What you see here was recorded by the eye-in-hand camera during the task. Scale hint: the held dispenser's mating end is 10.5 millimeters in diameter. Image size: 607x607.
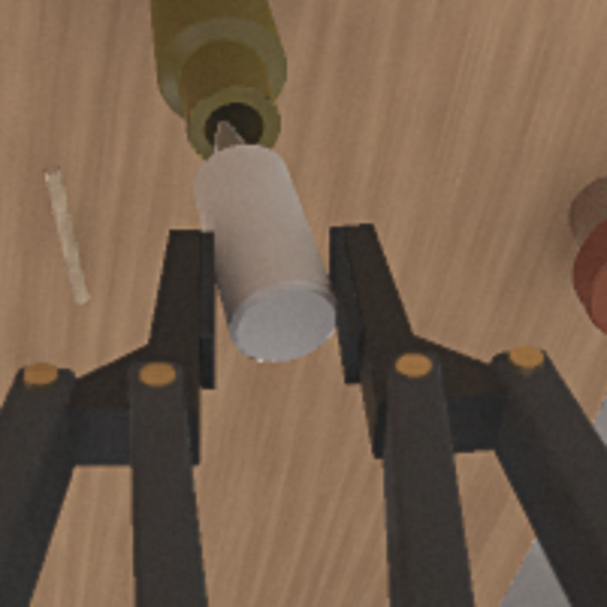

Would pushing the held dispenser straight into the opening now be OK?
Not yet. Tilt the held dispenser's rear end 4° left and 3° towards the camera, pivoting on its tip. Shift the held dispenser 2.0 mm right and 2.9 mm away from the camera. Then slide it straight in.
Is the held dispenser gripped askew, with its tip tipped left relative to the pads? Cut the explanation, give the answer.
yes
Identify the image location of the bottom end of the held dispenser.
[222, 125]
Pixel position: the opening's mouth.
[234, 128]
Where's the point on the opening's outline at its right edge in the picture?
[263, 122]
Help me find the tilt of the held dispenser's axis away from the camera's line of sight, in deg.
35°
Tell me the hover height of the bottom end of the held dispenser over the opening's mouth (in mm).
2.5 mm
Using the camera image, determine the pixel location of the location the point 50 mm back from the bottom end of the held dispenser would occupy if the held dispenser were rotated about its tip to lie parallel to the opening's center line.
[255, 290]
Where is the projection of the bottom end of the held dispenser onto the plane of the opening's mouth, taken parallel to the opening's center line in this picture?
[221, 118]
